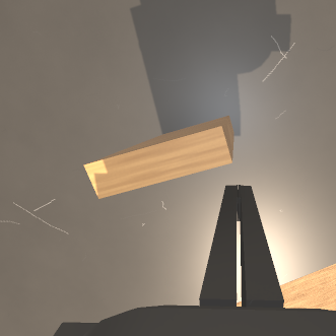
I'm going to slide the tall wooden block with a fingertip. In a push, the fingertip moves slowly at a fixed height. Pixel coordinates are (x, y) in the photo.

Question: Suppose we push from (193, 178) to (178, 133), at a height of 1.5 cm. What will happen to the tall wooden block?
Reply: It slides, and turns clockwise by about 40° (seen from above).
